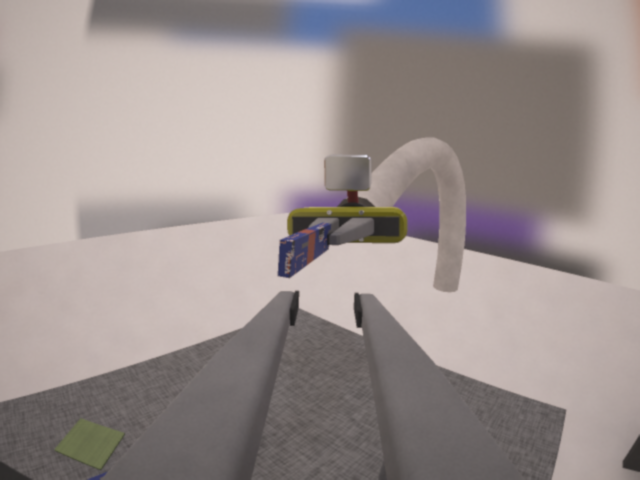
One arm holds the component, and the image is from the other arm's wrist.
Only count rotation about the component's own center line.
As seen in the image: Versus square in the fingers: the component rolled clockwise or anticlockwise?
clockwise
